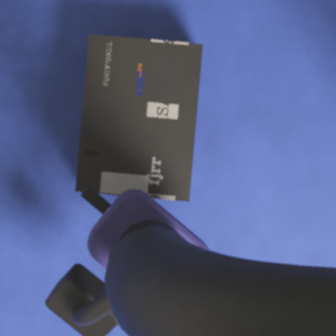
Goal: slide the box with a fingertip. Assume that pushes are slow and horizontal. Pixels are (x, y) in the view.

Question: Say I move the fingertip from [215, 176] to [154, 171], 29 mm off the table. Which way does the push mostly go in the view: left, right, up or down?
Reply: left

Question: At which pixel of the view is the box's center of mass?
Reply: [138, 118]

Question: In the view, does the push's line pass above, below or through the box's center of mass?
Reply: Below it

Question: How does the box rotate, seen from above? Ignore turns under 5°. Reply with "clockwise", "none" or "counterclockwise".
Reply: clockwise
